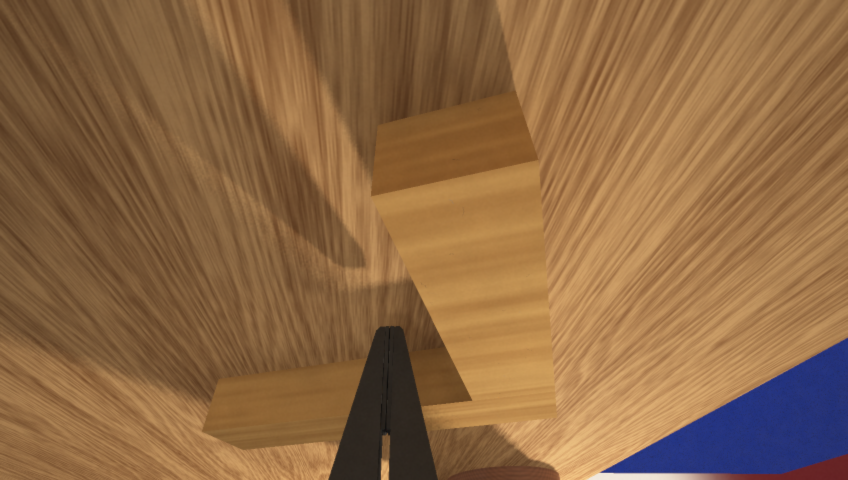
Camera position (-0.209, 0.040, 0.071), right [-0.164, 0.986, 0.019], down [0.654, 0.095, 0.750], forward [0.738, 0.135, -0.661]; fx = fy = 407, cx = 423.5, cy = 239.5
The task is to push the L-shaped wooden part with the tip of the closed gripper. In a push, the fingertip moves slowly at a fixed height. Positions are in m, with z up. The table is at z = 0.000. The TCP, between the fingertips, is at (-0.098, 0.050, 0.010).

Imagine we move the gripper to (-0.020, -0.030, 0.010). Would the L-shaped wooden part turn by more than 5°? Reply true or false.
false
